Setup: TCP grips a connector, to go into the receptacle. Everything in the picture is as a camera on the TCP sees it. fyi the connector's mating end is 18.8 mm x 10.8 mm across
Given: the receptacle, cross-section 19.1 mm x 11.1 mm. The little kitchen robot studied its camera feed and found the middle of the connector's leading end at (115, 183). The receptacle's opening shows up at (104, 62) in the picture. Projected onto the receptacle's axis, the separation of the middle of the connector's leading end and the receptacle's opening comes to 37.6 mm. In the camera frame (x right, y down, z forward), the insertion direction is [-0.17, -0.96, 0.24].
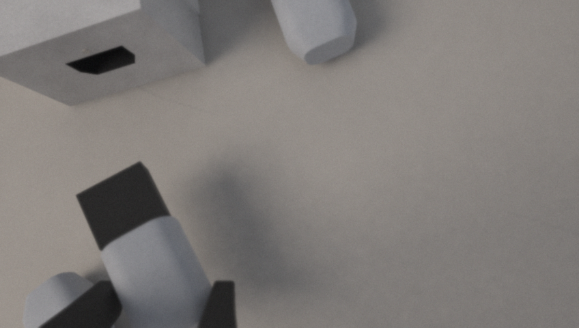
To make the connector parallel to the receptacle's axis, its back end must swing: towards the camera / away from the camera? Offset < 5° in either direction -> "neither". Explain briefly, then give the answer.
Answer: If it were straight, the connector would be seen about 76° from end-on
It's seen about 65° from end-on
Its back end leans 76 - 65 = 11° towards the camera, so its leading end points away from the camera
So: away
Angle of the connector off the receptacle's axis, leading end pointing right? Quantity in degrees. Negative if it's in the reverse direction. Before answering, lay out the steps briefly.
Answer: Leading end at (115, 183)
30 mm back along its center line: (160, 279)
If it were straight, that would be at (125, 293)
The difference has a component of 35.5 px right
At about 4.04 px/mm, that's 35.5 / 4.04 = 8.8 mm
Its back end leans asin(8.8 / 30) = 17° that way, so its leading end points left
So: -17
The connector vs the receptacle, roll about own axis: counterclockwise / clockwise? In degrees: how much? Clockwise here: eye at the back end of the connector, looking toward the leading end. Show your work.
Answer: Across its leading end, its midline runs from (84, 199) to (146, 166)
Matched to the receptacle, that would run from (89, 201) to (142, 164)
So it's rolled about 16° clockwise
So: 16° clockwise
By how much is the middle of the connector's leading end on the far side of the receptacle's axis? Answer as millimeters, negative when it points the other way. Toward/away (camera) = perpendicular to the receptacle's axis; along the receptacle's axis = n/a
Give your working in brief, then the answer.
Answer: Leading end at (115, 183), receptacle at (104, 62)
Gap along the axis ≈ 37.6 mm
Pushed straight in, it lands at (104, 60)
Its miss has a component of 1.5 px towards the camera
Scale that way ≈ 1.61 px/mm
Offset = 1.5 / 1.61 = 0.9 mm
So: -0.9
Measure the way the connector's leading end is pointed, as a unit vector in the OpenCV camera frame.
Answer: [-0.50, -0.81, 0.31]
